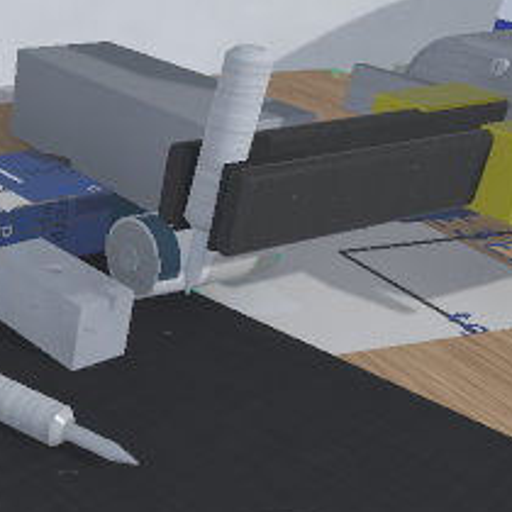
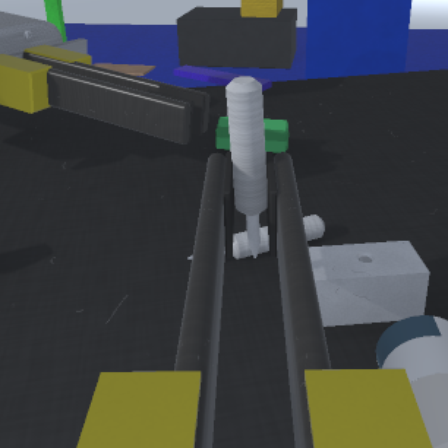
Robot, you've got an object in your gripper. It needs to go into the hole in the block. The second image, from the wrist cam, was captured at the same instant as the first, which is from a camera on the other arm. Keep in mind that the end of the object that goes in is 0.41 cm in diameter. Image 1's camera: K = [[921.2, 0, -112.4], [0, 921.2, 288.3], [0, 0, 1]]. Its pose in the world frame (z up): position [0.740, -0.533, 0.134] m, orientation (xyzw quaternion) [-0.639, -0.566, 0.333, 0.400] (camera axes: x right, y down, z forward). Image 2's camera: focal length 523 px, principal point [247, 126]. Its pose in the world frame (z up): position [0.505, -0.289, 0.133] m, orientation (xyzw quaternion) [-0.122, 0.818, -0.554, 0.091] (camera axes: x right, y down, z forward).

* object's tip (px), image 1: [186, 293]
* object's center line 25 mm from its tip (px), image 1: [210, 202]
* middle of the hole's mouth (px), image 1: [54, 268]
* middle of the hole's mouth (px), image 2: [365, 257]

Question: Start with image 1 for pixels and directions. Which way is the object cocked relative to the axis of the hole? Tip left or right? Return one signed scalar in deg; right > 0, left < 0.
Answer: -3.2

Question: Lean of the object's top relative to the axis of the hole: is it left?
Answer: no
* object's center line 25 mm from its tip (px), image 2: [250, 192]
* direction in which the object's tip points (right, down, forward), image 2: [0.06, 0.92, 0.40]
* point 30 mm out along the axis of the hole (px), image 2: [371, 183]

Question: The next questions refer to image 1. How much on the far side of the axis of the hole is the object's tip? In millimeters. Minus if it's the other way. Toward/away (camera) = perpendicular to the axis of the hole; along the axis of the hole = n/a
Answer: -21.7

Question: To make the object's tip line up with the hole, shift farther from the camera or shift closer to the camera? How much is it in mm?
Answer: 21.7 mm farther
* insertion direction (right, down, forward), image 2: [0.01, 0.93, 0.37]

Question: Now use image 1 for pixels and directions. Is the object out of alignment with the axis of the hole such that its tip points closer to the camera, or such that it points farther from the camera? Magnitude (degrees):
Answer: 0.8 degrees farther

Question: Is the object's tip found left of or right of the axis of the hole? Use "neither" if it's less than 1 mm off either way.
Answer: right

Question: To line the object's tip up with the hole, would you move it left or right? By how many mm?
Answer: 35.0 mm left
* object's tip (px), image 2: [255, 257]
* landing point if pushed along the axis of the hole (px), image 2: [255, 279]
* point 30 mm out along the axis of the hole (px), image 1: [66, 169]
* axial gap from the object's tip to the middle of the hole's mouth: 8.8 mm
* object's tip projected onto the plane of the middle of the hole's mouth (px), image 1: [180, 323]

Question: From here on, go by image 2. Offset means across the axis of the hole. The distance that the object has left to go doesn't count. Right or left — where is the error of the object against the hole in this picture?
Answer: Left
